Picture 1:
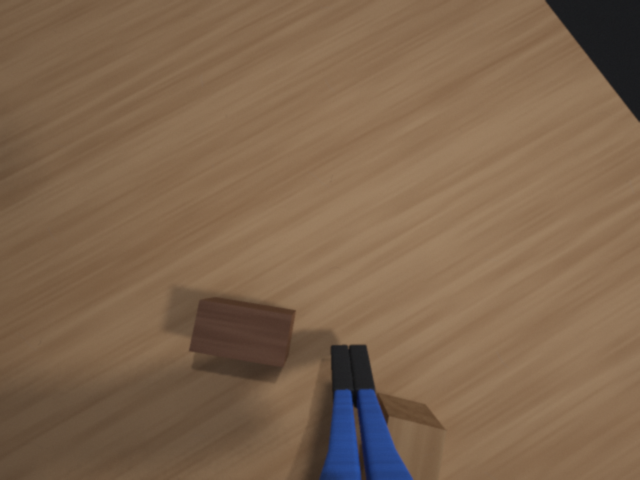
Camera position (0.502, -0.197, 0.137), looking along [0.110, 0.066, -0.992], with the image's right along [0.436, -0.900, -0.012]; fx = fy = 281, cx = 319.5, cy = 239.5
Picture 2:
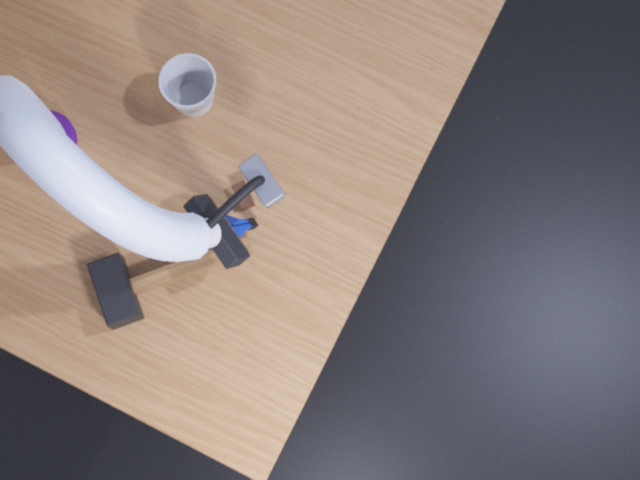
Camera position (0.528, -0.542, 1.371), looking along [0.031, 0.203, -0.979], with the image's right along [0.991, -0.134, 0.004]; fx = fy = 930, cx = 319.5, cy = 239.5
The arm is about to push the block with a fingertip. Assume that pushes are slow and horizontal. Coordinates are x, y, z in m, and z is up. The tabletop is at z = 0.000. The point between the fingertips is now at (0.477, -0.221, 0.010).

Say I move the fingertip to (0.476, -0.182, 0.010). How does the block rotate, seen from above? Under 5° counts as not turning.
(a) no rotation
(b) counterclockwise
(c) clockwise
b

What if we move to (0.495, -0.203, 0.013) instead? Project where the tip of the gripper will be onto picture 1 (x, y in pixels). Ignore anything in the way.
(329, 297)

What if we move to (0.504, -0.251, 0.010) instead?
(436, 326)

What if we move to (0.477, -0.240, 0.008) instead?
(388, 372)
